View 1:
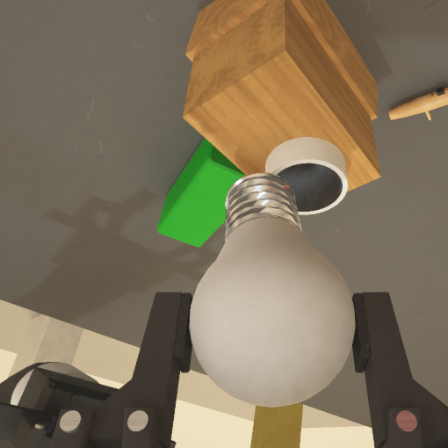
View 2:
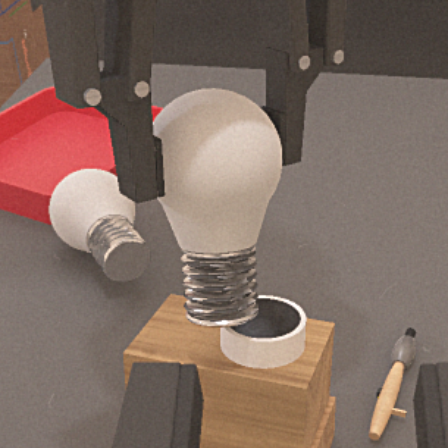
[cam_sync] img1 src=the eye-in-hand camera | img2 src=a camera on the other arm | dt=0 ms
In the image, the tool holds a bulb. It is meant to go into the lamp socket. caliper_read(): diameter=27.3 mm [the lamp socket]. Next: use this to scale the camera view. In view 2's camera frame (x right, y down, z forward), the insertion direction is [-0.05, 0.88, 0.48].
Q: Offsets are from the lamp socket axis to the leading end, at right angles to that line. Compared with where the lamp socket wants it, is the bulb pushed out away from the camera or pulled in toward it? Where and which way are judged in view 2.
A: Pulled in
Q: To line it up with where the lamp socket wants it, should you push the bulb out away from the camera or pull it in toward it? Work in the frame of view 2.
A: Push out
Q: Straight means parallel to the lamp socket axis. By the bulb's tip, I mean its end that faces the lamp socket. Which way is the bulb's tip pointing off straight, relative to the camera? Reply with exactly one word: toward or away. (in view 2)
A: toward
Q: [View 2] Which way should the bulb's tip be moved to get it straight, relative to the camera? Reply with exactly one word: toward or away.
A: away
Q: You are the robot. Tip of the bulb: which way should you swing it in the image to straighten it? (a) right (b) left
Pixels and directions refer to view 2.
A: b
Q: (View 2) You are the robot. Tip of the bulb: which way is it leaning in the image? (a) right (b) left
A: a
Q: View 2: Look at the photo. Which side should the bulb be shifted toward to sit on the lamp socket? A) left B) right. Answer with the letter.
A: B
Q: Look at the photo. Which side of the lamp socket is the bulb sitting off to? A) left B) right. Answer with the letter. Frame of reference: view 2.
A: A
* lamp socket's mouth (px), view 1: x=306, y=189
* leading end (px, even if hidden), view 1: x=260, y=199
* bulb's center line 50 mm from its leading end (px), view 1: x=271, y=306
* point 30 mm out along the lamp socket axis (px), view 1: x=309, y=255
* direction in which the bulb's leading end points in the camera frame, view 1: [-0.08, -0.67, 0.74]
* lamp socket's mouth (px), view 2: x=263, y=317
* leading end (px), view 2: x=221, y=315
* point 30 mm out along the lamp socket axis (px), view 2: x=265, y=243
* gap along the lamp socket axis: 6.5 mm
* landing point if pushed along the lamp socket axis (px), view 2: x=221, y=331
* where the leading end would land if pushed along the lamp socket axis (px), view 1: x=260, y=186
